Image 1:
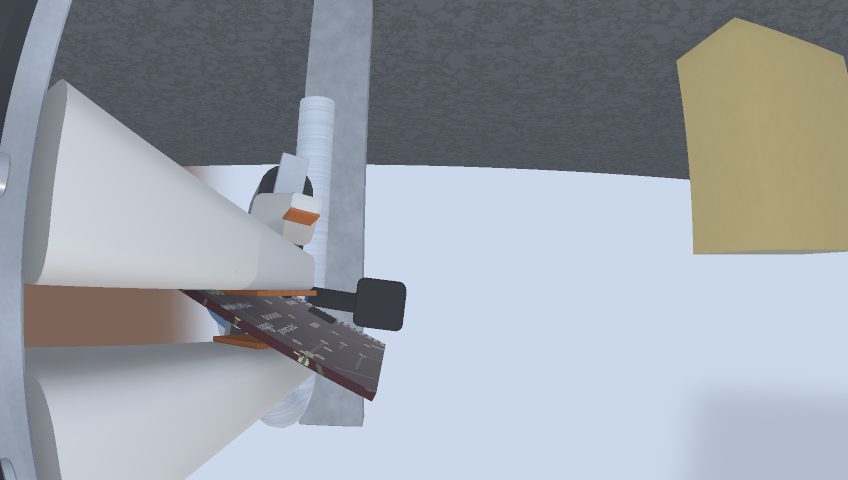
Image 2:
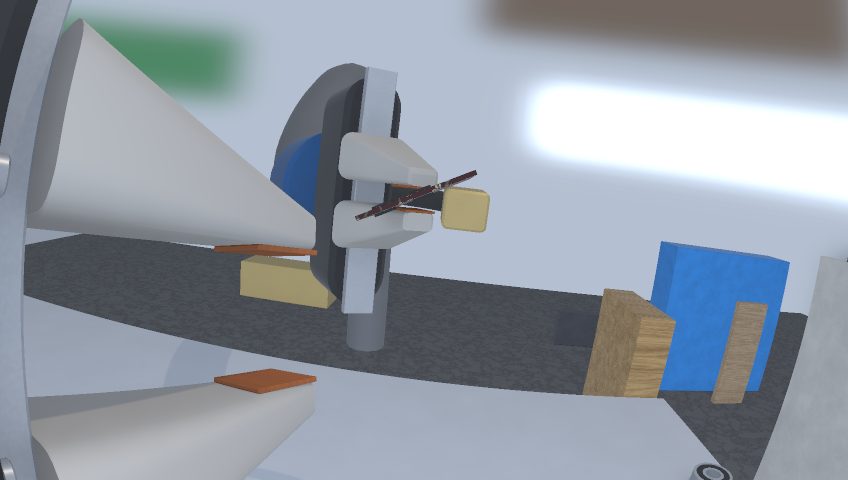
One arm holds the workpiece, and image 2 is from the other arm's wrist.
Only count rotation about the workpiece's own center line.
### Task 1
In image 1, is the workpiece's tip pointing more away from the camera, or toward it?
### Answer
Away
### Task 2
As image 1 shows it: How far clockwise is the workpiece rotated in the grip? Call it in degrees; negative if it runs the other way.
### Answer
+27.3
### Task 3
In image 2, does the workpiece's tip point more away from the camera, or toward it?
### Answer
Toward
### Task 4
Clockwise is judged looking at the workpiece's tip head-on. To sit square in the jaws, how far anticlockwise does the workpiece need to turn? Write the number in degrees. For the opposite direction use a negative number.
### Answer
-27.3
